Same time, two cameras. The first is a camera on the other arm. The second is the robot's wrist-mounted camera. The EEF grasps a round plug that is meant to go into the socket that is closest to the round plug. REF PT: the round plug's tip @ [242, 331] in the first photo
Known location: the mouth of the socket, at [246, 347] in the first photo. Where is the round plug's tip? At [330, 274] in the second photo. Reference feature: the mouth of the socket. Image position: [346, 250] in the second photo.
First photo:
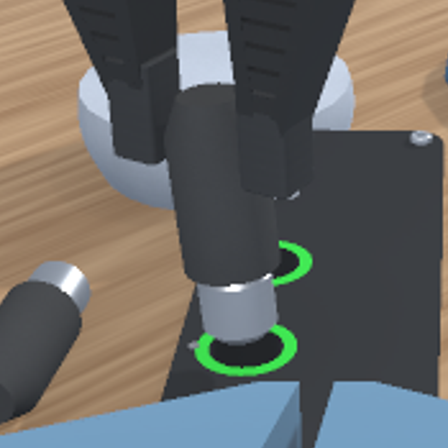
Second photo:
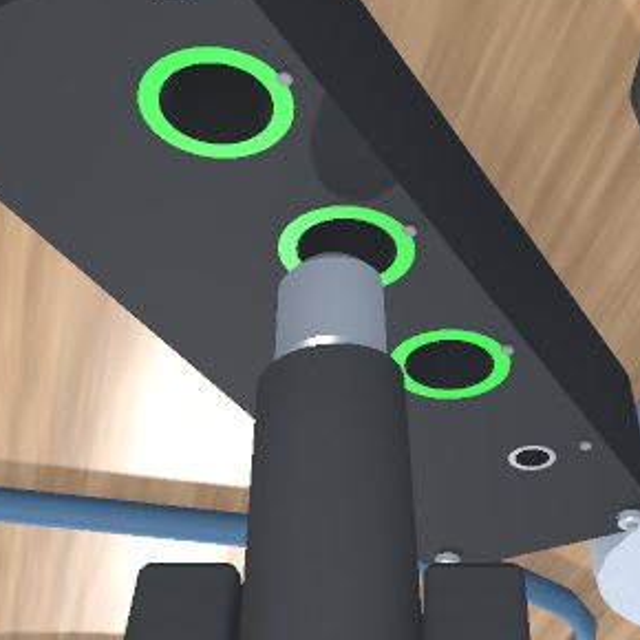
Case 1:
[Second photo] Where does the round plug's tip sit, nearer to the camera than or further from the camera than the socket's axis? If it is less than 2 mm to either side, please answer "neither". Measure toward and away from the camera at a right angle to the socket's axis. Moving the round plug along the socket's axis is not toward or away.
Nearer

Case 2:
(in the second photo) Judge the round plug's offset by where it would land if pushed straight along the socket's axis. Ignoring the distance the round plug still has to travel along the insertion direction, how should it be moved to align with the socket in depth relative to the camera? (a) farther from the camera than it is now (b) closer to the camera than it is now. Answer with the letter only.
a

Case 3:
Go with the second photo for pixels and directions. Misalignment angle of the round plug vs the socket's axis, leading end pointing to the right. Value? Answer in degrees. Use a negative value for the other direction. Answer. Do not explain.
-5

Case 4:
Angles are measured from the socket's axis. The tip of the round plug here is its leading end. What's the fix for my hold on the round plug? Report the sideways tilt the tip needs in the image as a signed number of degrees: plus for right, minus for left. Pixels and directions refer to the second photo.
5°
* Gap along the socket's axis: 6 mm
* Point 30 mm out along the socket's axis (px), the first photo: [236, 204]
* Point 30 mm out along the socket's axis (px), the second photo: [329, 499]
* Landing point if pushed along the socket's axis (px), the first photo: [243, 357]
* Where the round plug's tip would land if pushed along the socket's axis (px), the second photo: [334, 236]
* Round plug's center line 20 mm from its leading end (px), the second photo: [331, 441]

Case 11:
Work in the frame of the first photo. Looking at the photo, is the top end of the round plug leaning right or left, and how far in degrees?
Left, 4°

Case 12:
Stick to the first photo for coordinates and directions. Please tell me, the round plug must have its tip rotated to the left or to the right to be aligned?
To the left.
